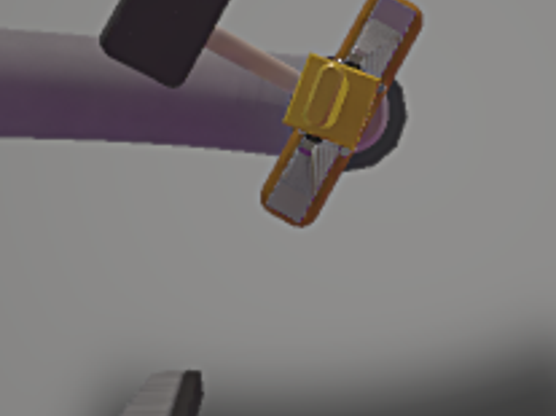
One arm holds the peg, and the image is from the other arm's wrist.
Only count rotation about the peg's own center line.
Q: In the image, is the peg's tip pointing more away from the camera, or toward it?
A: toward

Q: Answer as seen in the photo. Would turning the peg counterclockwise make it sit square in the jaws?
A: no

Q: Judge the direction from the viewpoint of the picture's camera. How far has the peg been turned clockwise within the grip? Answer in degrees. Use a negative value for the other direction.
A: -8

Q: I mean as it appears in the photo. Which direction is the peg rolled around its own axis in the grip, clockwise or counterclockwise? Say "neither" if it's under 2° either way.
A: counterclockwise
